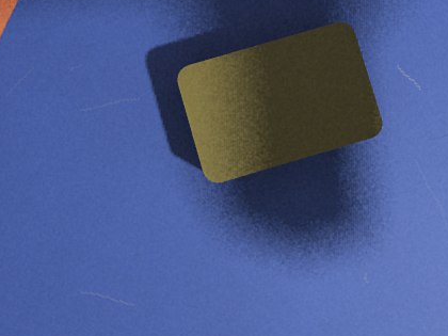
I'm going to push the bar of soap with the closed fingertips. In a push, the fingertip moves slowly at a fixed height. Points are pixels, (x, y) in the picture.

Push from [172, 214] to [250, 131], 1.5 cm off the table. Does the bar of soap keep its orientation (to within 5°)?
Yes.
